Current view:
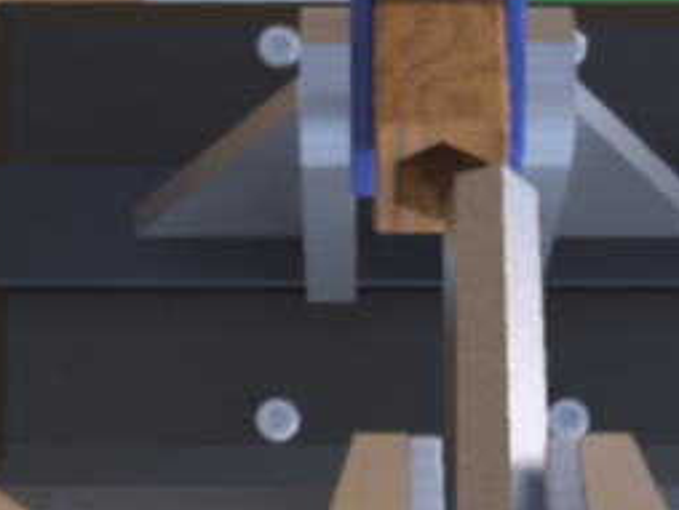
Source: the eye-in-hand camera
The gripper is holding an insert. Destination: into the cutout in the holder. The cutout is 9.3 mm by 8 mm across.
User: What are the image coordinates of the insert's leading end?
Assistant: [489, 200]
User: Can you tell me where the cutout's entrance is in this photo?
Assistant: [440, 182]
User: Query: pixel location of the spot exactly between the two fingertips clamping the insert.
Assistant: [490, 499]
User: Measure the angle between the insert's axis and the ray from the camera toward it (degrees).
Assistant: 38°
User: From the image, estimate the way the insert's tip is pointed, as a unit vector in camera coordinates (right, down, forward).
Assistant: [0.02, -0.73, 0.69]
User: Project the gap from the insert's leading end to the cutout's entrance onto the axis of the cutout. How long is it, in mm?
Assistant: 3.5 mm
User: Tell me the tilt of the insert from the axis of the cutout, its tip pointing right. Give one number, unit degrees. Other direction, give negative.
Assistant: 1
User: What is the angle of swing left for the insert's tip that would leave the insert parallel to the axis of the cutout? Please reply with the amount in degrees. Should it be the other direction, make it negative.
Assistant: 1
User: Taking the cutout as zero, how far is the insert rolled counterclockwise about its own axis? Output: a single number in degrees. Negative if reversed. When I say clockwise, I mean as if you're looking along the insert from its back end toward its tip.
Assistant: -13
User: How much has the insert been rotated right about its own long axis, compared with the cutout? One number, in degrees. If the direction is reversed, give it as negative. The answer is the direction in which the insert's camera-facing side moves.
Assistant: 13
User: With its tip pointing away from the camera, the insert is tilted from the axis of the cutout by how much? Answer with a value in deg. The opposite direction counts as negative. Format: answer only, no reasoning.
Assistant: 5
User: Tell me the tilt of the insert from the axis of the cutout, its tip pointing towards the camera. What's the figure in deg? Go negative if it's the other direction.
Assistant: -5
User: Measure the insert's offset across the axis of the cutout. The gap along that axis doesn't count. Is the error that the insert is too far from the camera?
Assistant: No
